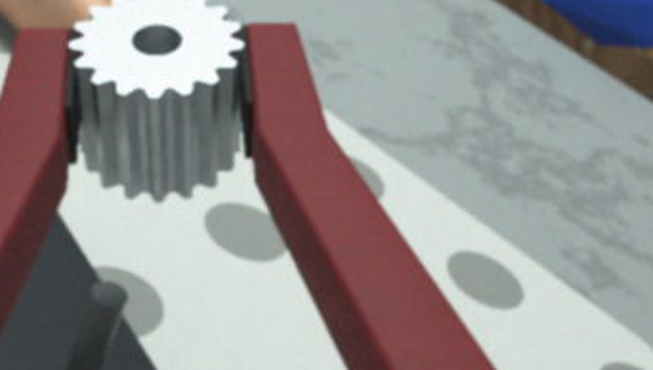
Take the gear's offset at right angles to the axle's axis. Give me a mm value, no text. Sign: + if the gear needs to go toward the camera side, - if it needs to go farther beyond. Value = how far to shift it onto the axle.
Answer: 2.4
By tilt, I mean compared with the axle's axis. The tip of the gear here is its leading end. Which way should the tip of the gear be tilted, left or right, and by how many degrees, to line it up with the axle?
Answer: Left, 15.7 degrees
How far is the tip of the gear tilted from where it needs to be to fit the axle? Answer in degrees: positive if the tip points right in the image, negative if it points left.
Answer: +15.7°
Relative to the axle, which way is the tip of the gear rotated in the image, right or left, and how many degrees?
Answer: Right, 15.7 degrees
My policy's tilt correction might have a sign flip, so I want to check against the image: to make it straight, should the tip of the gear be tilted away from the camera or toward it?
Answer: The tip should be tilted toward the camera.
